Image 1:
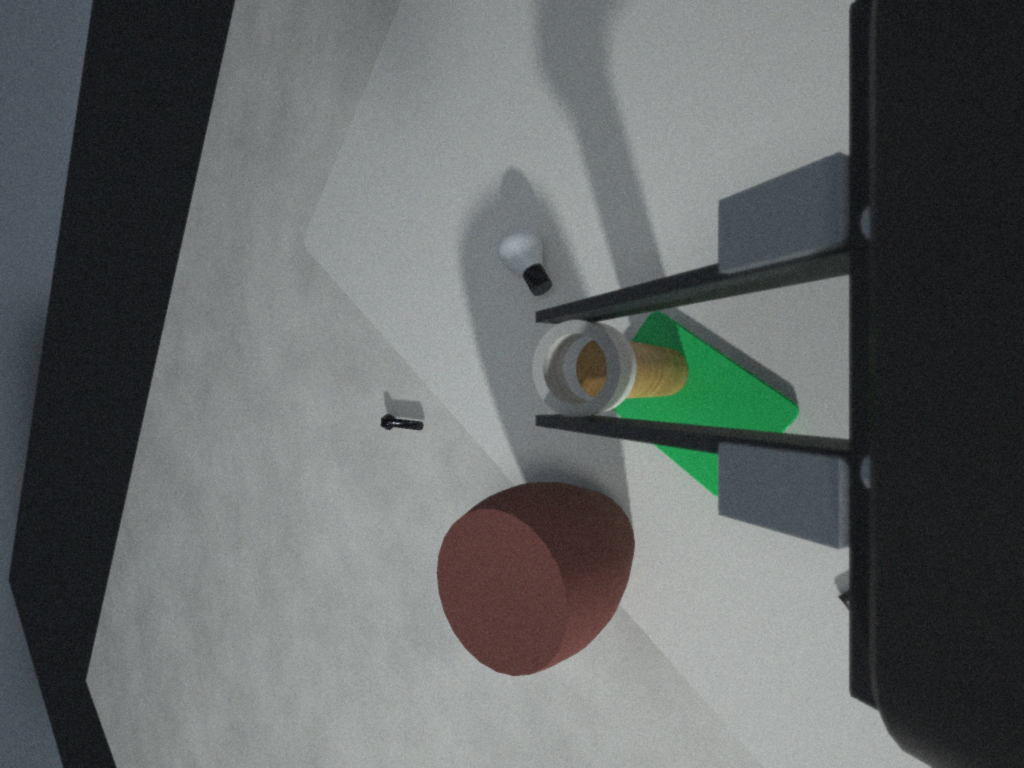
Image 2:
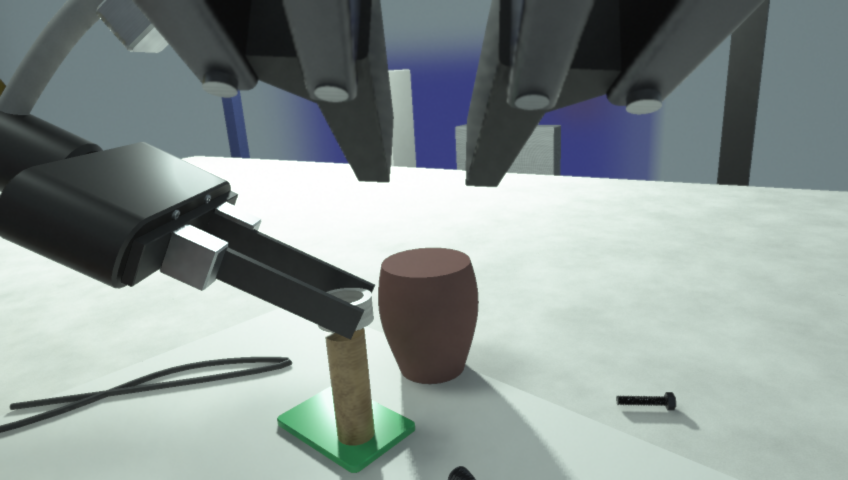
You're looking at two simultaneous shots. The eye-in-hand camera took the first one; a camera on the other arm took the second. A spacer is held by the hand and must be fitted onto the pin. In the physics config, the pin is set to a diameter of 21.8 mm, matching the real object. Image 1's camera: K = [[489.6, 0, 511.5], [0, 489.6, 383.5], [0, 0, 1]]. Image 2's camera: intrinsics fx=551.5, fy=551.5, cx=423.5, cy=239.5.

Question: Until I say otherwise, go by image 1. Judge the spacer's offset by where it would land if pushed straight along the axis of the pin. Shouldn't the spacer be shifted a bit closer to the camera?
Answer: Yes

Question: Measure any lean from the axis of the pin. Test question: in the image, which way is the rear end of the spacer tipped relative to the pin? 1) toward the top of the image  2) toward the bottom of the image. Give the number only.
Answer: 2

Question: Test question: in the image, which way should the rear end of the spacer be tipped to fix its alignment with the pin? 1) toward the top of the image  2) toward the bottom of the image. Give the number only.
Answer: 1
